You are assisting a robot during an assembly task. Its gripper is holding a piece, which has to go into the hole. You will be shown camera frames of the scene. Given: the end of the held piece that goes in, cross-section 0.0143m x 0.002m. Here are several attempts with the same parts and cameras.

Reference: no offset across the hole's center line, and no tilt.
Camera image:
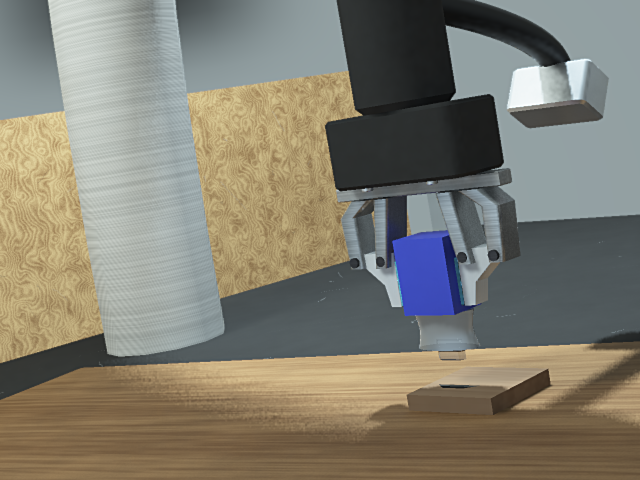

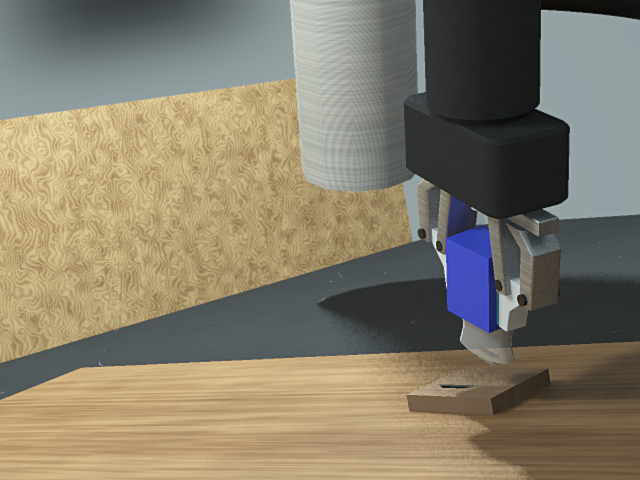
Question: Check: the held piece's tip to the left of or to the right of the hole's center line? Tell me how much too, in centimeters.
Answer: right, 1.5 cm

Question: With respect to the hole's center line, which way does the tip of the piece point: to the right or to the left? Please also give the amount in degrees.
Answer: left, 7°

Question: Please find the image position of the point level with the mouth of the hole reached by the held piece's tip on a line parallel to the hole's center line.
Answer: (491, 387)

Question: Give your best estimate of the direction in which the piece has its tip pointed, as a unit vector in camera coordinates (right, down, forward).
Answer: [0.07, 0.91, 0.40]

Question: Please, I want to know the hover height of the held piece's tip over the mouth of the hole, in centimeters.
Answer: 1.2 cm

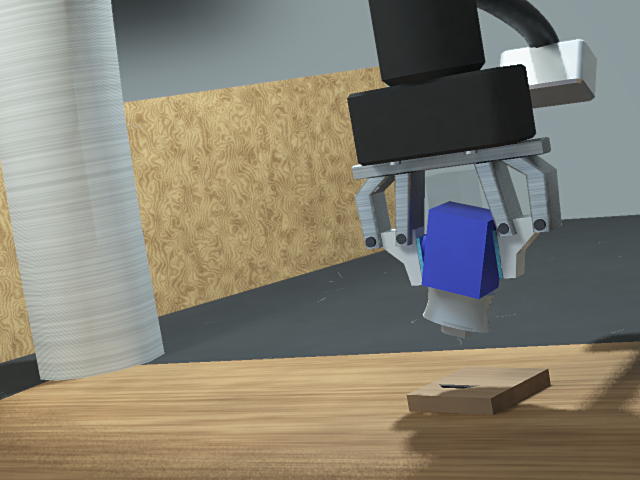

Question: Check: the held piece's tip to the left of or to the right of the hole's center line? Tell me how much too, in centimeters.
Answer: right, 0.3 cm

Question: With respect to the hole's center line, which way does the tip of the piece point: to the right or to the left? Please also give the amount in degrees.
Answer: left, 14°

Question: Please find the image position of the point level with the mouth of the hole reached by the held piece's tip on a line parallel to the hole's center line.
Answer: (463, 387)

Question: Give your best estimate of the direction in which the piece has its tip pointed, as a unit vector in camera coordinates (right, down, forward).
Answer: [-0.07, 0.96, 0.28]

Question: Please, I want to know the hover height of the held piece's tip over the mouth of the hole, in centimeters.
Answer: 2.2 cm

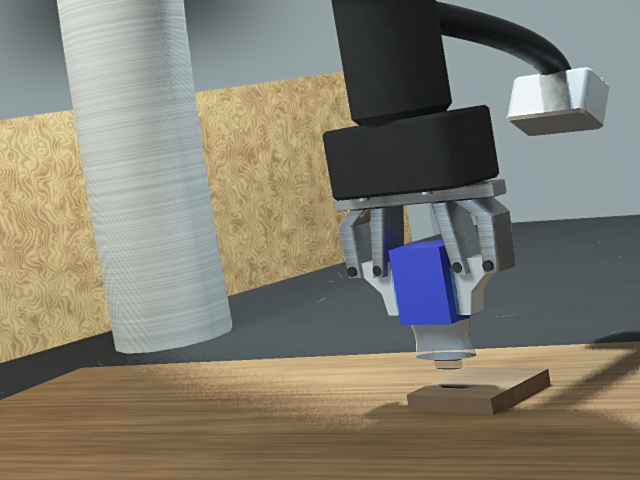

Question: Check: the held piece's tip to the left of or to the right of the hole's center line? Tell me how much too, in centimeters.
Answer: left, 0.2 cm

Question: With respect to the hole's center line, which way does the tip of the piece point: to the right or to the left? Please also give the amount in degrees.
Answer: 0°

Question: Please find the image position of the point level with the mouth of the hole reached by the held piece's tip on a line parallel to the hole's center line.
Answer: (450, 386)

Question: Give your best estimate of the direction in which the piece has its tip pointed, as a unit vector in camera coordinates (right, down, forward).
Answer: [0.17, 0.98, 0.10]

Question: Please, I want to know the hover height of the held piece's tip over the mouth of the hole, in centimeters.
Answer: 0.8 cm

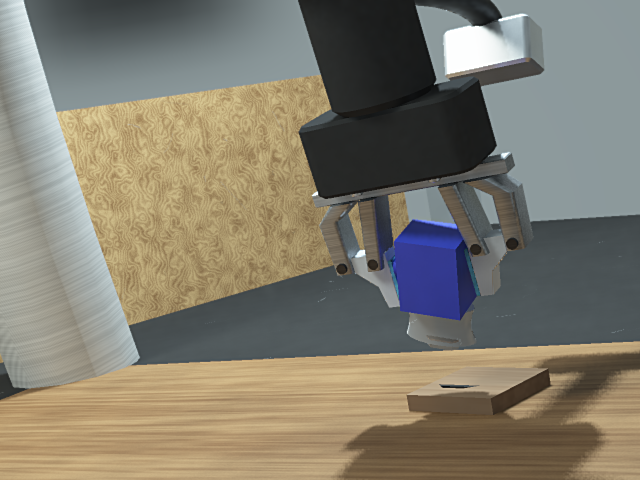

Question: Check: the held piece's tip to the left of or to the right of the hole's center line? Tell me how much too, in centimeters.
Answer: left, 0.3 cm

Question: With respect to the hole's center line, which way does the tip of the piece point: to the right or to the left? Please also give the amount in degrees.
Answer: left, 4°

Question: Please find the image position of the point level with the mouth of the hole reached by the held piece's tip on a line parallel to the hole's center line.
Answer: (449, 390)

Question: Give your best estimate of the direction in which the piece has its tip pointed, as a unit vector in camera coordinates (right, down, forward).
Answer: [0.11, 0.88, 0.46]

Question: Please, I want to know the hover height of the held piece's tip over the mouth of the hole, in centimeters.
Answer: 1.9 cm

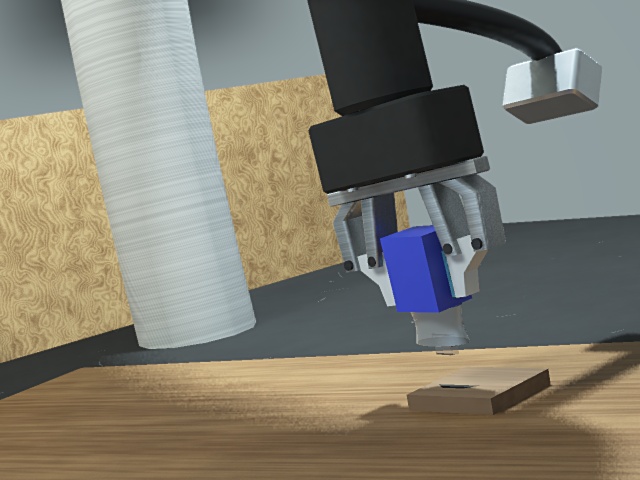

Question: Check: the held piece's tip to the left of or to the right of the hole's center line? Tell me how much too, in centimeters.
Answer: left, 0.2 cm

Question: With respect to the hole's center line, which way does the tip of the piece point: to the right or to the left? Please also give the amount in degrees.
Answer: right, 4°

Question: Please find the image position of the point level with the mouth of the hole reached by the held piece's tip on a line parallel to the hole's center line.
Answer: (451, 387)

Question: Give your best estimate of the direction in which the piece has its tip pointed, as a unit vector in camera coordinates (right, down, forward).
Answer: [0.24, 0.96, 0.13]

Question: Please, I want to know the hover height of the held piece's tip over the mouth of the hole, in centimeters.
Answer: 1.4 cm

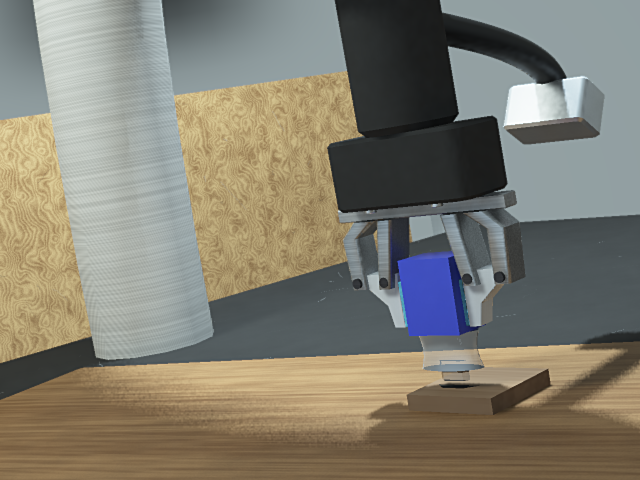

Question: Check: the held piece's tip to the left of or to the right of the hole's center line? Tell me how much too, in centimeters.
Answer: 0.0 cm

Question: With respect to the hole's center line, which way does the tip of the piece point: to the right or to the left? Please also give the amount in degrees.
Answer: left, 1°

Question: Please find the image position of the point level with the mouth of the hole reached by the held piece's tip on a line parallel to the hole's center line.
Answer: (455, 386)

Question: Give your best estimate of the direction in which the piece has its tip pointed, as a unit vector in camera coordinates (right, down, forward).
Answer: [0.16, 0.98, 0.08]

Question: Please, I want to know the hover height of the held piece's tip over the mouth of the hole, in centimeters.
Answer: 0.3 cm

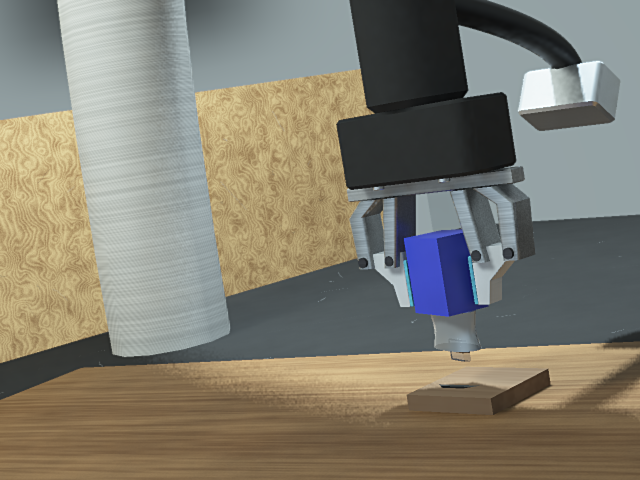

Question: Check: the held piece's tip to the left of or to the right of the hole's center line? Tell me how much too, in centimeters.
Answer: right, 0.3 cm

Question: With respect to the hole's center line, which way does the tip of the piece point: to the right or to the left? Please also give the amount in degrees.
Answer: 0°

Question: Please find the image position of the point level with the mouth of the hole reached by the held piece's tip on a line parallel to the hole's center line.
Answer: (464, 386)

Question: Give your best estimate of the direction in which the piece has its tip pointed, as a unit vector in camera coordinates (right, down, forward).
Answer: [0.16, 0.98, 0.09]

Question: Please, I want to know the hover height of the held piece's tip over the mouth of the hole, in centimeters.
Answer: 1.2 cm
